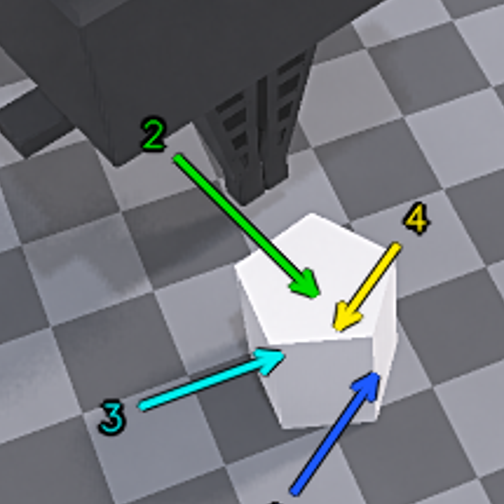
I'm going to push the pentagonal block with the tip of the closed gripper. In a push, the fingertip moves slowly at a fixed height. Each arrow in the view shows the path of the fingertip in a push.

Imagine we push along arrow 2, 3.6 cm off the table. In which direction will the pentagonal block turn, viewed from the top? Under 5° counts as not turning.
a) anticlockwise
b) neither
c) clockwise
b
